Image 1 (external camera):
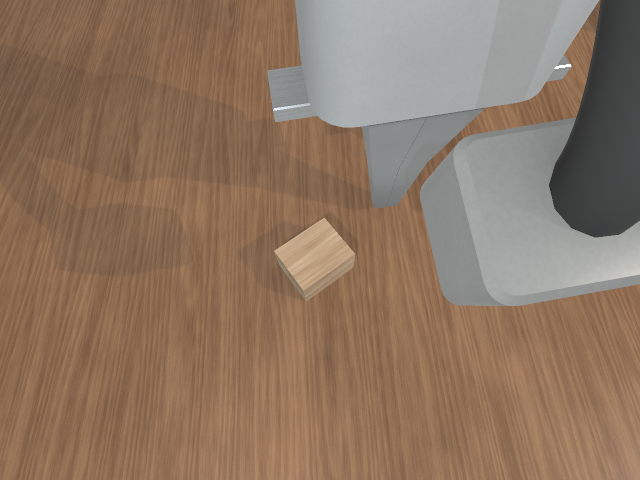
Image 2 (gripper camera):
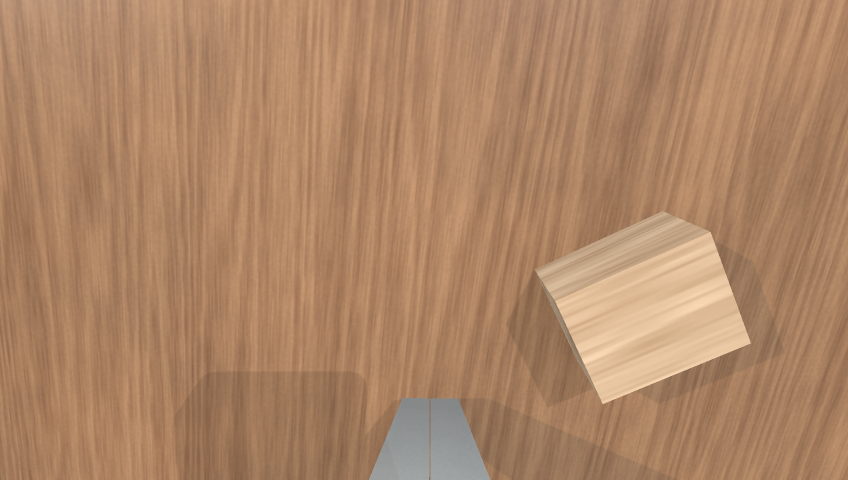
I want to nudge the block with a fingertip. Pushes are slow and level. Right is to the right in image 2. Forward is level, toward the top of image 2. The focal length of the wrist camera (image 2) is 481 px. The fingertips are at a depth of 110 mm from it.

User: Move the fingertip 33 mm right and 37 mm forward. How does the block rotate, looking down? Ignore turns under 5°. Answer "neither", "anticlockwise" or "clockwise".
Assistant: clockwise

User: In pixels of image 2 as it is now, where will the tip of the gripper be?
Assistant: (590, 257)

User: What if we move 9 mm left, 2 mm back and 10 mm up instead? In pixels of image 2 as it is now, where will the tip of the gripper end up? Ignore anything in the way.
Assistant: (385, 446)
